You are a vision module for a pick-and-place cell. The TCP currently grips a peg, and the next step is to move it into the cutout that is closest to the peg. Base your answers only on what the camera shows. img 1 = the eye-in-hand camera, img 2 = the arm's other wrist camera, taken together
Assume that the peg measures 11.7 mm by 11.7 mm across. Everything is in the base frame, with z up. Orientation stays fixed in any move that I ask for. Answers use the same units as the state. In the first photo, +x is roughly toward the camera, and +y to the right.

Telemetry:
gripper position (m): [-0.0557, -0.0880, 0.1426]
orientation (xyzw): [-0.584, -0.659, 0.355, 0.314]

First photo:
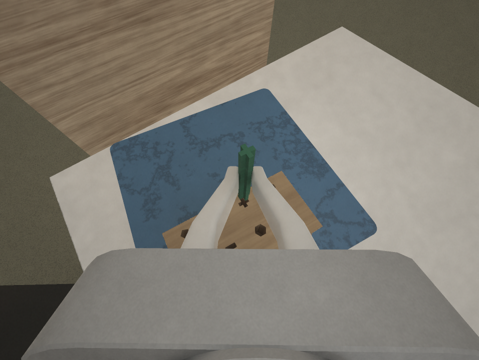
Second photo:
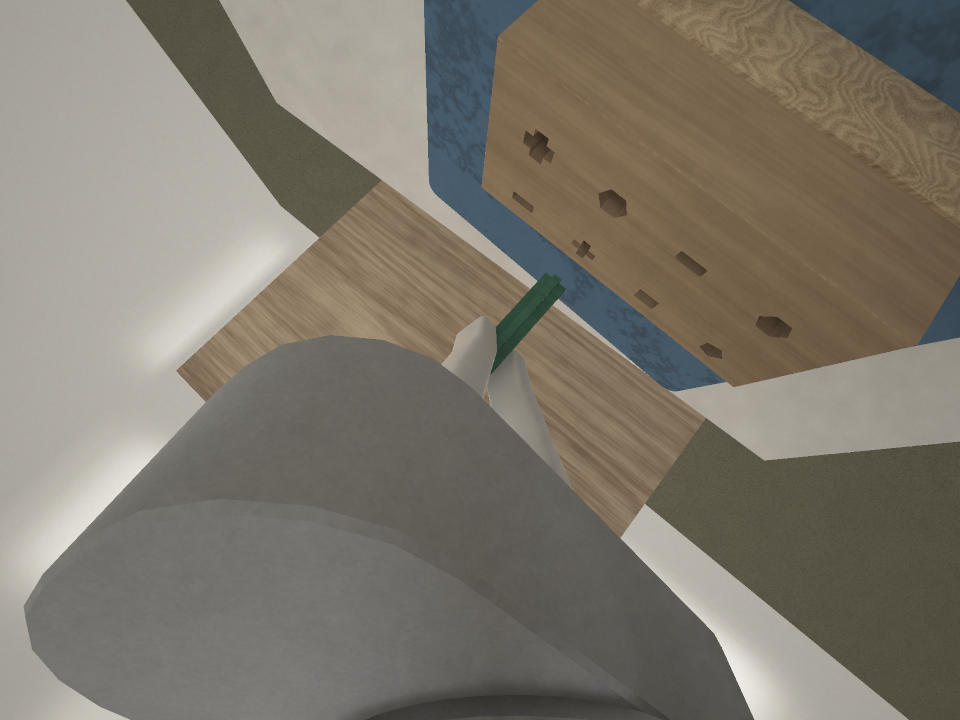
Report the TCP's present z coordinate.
0.1426
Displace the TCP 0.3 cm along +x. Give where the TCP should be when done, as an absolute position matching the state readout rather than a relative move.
[-0.0527, -0.0880, 0.1426]
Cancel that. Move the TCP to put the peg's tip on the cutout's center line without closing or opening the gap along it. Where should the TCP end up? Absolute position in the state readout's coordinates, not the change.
[-0.0557, -0.0878, 0.1426]
